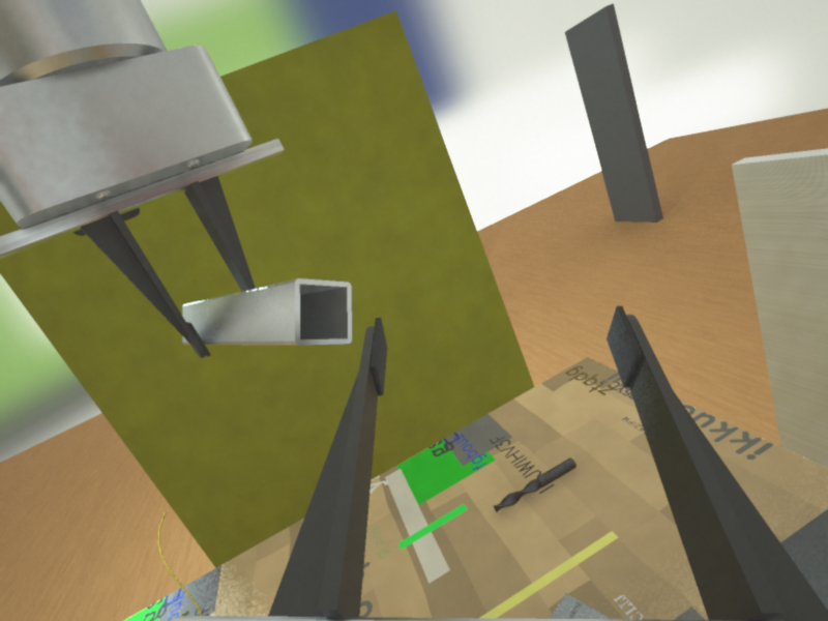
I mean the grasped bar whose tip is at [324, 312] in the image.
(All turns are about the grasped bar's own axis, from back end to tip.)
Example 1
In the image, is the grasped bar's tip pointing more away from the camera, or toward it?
Toward
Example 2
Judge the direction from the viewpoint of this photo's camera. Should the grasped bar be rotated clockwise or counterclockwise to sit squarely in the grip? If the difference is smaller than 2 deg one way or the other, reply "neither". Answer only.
Counterclockwise
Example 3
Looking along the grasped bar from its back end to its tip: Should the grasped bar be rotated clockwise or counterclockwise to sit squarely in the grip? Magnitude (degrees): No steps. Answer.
Clockwise, 30 deg
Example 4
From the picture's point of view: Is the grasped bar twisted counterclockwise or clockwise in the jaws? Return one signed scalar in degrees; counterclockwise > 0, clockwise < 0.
-30
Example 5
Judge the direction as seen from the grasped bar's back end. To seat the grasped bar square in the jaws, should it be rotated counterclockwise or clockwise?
Clockwise
